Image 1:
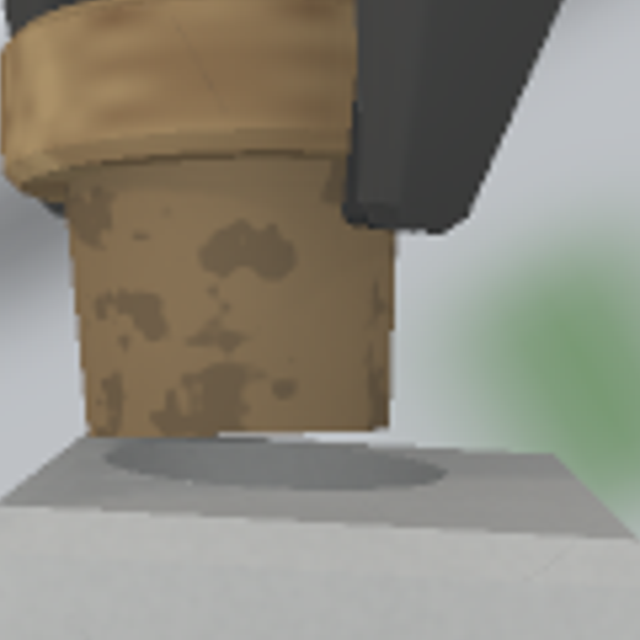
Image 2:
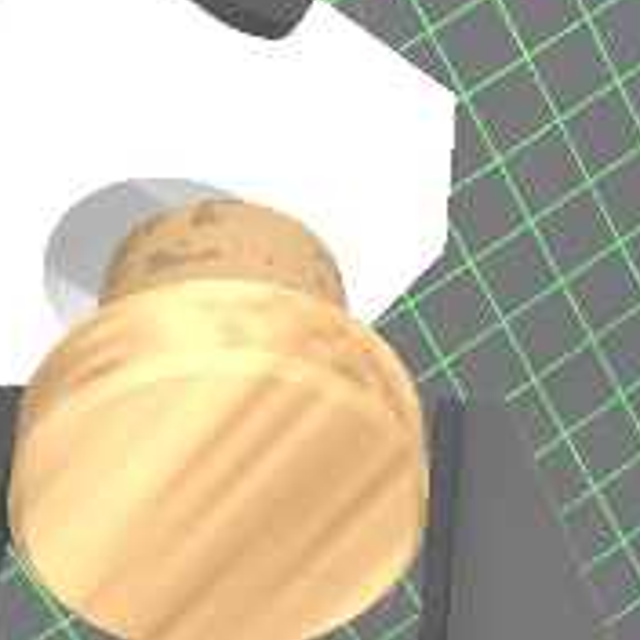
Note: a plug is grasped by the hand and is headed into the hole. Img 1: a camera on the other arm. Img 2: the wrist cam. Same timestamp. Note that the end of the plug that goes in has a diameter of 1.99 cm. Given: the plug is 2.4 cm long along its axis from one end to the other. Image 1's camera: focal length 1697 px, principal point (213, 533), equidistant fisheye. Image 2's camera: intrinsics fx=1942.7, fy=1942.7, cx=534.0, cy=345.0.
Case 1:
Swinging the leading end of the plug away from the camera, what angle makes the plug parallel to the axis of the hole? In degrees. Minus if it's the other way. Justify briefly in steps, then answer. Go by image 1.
If it were straight, the plug would be seen about 83° from end-on
It's seen about 89° from end-on
Its back end leans 89 - 83 = 6° away from the camera, so its leading end points toward the camera
Answer: 6
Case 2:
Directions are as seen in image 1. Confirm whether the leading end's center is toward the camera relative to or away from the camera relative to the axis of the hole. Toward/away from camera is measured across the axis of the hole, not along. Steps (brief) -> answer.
Image 1: leading end at (238, 433), hole at (275, 463)
Image 2: leading end at (224, 298), hole at (175, 286)
Let g be the gap along the axis, d the offset away from image 1's camera, and s the offset to the right in image 1
s ≈ -2.3 mm
In image 1 it looks 1.7 mm out along the axis: 0.99 g + 0.13 d = 1.7
In image 2 it looks 3.7 mm across the axis (right is positive): 0.94 d - 0.35 s = 3.7
Solving: g = 1.3 mm, d = 3.1 mm
Answer: Away
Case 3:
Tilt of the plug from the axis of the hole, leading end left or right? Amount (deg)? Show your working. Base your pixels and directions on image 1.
Leading end at (238, 433)
20 mm back along its center line: (228, 107)
If it were straight, that would be at (253, 103)
The difference has a component of 25.1 px left
At about 16.54 px/mm, that's 25.1 / 16.54 = 1.5 mm
Its back end leans asin(1.5 / 20) = 4° that way, so its leading end points right
Answer: Right, 4 degrees
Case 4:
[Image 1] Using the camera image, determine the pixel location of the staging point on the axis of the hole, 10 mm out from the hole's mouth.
(283, 294)
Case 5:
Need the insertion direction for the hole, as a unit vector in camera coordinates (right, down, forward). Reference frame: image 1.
[-0.04, 0.98, 0.17]
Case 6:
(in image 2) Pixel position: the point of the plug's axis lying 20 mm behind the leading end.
(223, 476)
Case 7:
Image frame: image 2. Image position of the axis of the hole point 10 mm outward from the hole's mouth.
(154, 369)
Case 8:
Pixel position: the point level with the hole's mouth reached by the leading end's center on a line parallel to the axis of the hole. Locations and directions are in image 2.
(226, 288)
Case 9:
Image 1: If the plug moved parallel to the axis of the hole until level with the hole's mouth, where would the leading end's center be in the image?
(237, 455)
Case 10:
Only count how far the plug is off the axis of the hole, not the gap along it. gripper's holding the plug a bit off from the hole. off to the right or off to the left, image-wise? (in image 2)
to the right
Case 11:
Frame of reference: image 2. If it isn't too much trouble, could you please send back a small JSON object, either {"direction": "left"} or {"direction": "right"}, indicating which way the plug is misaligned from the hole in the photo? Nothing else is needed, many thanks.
{"direction": "right"}
